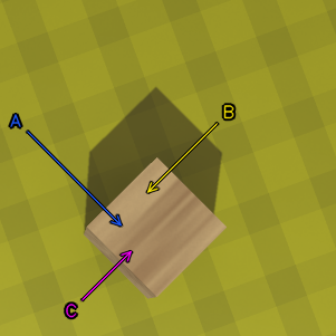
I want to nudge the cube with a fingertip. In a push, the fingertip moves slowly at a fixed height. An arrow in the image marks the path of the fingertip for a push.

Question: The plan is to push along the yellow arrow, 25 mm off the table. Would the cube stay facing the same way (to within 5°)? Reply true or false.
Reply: false
